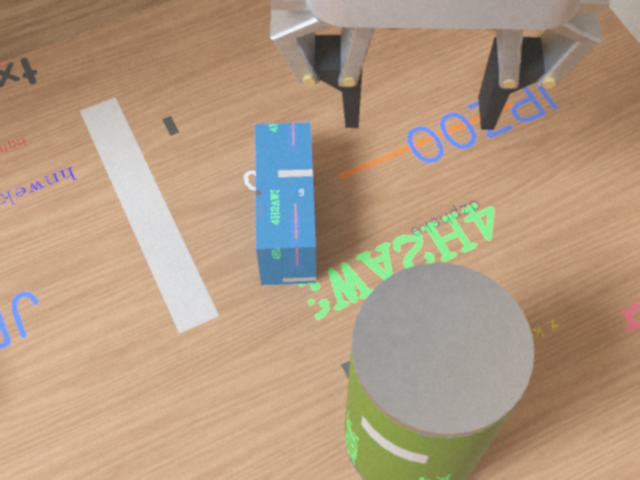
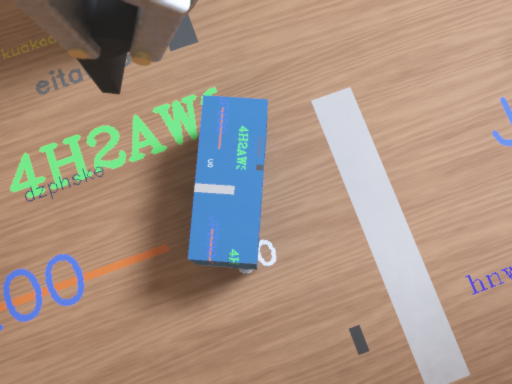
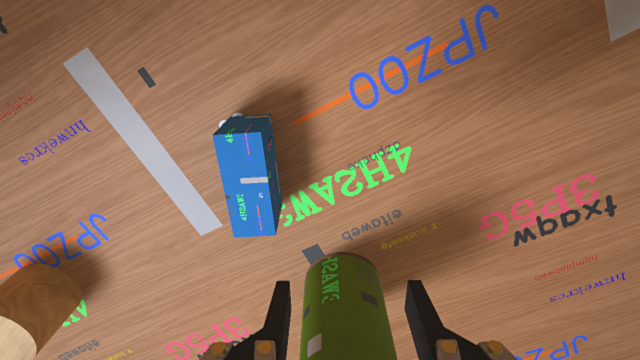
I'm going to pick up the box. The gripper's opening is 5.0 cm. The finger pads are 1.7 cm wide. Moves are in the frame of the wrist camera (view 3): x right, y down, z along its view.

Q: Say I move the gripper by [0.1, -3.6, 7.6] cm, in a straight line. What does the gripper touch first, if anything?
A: Nothing
